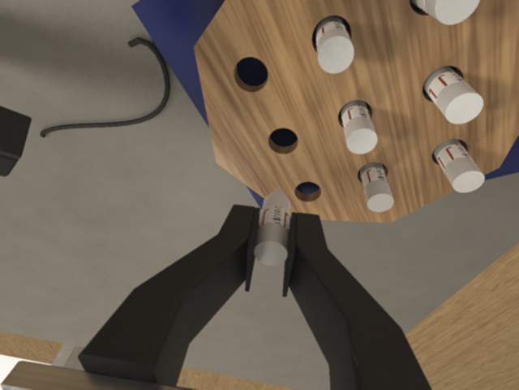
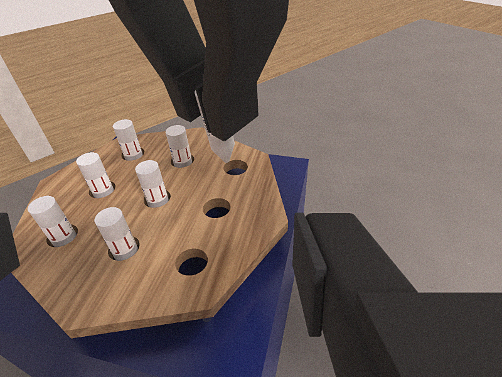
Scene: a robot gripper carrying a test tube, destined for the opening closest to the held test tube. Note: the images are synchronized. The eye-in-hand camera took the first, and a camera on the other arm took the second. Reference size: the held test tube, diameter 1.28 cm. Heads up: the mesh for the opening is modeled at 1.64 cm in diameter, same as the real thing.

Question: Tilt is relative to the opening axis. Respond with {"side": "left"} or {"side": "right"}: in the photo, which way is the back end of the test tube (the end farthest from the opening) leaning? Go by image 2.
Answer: {"side": "left"}
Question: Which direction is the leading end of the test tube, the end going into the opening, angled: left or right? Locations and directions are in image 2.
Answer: right
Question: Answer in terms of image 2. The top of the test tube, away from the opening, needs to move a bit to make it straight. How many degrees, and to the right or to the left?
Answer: 5.9° to the right
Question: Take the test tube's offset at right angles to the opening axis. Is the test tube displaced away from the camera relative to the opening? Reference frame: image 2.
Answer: Yes
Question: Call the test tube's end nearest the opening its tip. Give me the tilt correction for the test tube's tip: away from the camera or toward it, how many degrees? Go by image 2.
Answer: Toward the camera, 5.3°
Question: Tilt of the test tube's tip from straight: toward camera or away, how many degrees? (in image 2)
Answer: Away, 5.3°
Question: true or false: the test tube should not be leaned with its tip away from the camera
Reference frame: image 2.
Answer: true
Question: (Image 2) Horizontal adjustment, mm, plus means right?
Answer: -9 mm
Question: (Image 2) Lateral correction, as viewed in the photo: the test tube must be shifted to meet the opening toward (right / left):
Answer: Left
